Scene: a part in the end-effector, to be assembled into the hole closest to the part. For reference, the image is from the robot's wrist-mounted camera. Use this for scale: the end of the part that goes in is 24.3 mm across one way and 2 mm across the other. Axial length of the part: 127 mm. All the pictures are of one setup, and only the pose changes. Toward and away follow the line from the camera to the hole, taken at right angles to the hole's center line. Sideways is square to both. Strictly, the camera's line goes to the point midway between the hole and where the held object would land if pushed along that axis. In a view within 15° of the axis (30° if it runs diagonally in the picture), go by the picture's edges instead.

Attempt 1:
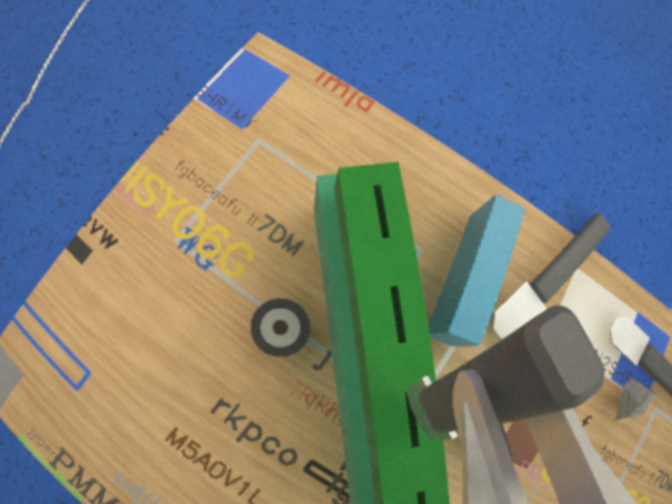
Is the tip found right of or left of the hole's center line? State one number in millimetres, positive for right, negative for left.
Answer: 0.5
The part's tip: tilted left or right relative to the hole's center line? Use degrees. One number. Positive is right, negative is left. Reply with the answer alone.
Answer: 2.0
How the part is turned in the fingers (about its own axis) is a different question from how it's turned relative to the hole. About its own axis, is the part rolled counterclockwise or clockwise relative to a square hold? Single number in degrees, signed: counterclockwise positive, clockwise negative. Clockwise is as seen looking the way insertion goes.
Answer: 21.5
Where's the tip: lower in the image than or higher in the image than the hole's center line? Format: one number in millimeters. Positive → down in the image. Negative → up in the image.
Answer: -2.7
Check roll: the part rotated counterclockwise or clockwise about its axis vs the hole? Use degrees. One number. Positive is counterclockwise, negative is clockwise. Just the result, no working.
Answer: 15.0
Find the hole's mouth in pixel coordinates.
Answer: (412, 419)

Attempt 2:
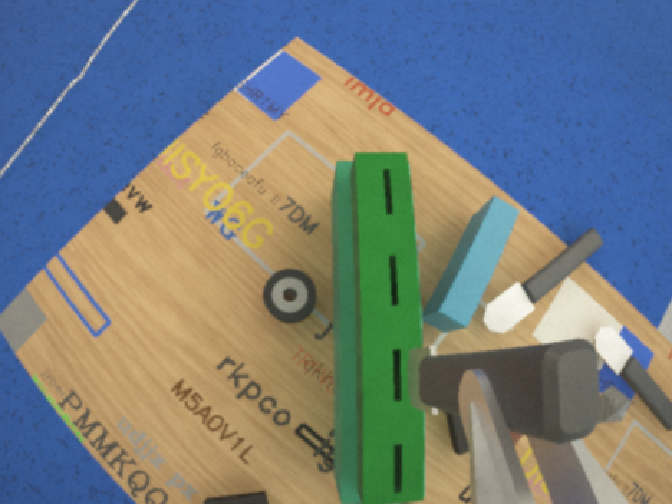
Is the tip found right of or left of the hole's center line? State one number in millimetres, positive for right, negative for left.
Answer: -0.2
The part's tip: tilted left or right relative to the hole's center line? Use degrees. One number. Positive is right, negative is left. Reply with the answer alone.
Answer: 0.0
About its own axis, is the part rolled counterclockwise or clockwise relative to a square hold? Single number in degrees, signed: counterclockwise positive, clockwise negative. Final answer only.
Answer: 0.0
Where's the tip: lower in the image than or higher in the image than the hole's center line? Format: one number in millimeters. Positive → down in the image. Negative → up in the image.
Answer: 0.0
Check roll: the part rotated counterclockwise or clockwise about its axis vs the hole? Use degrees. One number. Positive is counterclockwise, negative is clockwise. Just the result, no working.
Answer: 0.0
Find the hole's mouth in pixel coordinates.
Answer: (397, 375)

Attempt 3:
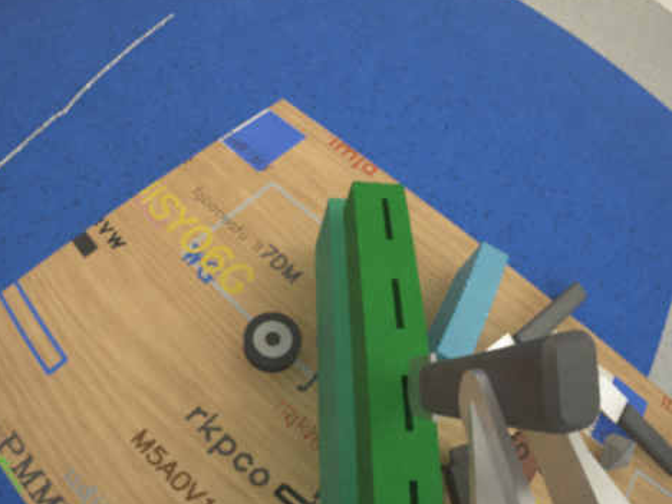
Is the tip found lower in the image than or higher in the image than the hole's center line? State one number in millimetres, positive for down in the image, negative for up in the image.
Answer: -5.6
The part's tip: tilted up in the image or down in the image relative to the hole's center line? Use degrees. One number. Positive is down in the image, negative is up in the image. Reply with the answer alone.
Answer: -7.8
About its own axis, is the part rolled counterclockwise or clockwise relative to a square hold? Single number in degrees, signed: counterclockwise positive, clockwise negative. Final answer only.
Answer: 0.0
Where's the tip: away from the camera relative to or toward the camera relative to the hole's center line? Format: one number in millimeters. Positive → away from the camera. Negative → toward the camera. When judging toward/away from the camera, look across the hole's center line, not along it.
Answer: 2.7
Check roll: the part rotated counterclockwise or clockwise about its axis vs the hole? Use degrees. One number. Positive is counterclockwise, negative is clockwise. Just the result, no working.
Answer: 0.3
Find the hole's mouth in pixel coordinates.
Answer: (407, 402)

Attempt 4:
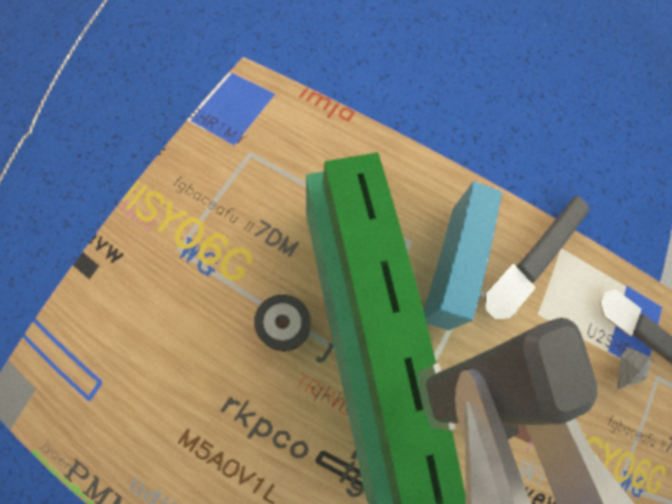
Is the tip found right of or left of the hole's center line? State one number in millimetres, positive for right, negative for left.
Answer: 0.9
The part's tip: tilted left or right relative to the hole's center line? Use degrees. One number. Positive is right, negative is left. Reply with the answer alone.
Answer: 3.6
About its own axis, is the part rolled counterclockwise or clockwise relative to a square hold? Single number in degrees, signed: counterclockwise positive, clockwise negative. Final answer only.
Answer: 10.9
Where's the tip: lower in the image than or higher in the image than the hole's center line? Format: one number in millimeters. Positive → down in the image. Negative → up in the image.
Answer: 7.2
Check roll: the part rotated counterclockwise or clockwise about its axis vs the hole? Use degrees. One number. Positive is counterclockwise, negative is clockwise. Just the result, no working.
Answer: 0.2
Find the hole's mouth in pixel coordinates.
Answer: (413, 384)

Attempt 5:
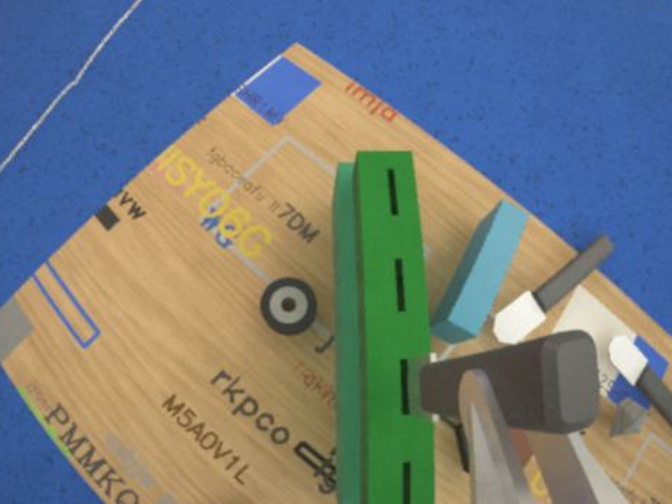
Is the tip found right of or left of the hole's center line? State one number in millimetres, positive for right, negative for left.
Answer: 0.0
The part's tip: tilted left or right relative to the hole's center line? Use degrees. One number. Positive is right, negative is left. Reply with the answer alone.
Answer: 0.0
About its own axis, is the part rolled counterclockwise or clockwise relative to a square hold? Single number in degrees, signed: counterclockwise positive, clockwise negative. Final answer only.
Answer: 0.0
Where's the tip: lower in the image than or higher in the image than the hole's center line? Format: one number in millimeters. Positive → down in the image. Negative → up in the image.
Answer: 0.0
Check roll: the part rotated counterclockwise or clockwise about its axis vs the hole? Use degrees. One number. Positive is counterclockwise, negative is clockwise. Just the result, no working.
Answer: 0.0
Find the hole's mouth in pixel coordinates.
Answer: (404, 387)

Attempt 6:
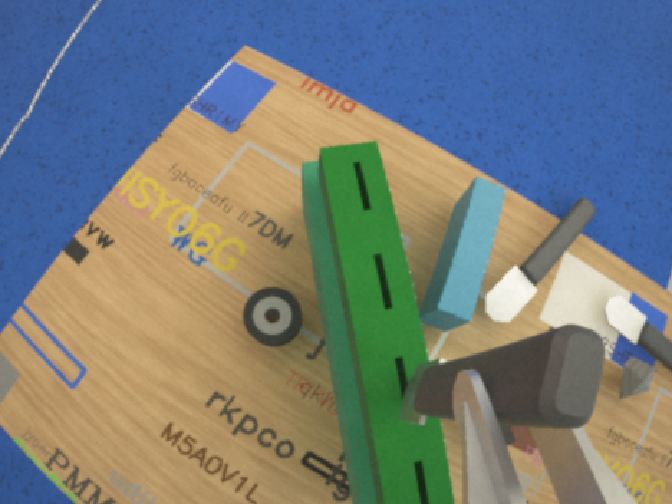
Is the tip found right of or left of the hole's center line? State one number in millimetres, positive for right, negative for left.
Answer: 0.7
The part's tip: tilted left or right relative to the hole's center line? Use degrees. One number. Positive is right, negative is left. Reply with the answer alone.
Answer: -0.9
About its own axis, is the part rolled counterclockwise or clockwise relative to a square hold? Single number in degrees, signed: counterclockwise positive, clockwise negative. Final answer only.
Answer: -21.9
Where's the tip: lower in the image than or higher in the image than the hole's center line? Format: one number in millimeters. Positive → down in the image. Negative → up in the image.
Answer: 3.2
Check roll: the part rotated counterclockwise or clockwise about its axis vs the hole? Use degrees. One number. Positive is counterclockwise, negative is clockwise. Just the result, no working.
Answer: -30.6
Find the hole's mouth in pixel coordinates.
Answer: (404, 385)

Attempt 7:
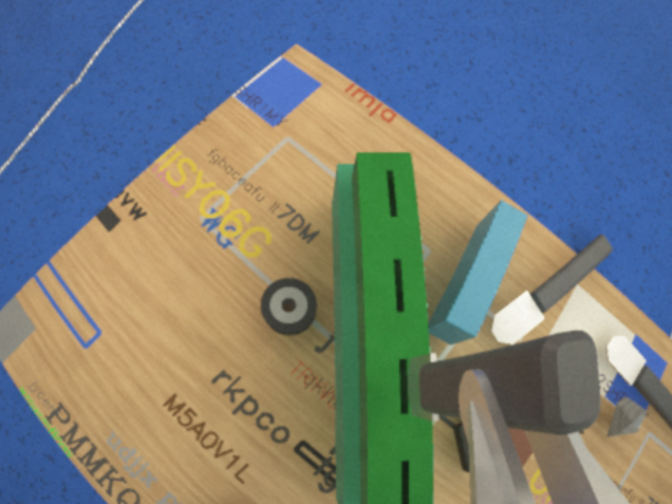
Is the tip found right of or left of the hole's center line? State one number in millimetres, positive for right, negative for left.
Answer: 0.1
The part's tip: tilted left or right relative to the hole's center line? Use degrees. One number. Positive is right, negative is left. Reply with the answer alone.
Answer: 0.0
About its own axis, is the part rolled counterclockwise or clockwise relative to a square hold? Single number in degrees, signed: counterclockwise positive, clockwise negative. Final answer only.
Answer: 0.0
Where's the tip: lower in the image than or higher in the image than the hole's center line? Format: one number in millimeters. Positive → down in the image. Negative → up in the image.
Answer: 0.0
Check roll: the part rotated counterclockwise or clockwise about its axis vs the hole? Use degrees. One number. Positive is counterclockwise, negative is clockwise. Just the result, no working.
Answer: 0.0
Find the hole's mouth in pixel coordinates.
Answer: (403, 386)

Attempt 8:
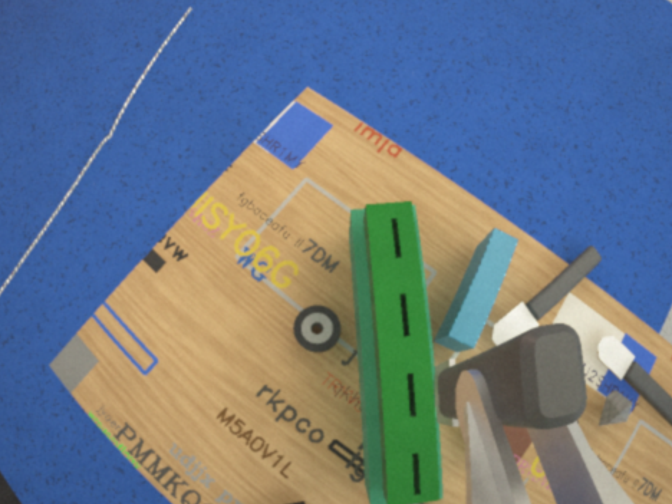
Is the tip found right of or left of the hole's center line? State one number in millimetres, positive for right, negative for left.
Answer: 0.0
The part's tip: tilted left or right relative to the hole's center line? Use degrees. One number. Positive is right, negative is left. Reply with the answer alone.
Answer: 2.9
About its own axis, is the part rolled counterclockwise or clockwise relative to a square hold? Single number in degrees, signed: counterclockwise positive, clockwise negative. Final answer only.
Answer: -0.3
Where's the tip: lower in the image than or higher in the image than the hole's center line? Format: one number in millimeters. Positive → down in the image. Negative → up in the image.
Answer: -2.9
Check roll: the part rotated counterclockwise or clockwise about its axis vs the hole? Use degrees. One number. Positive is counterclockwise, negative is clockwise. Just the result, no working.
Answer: -2.5
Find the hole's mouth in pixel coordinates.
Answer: (411, 395)
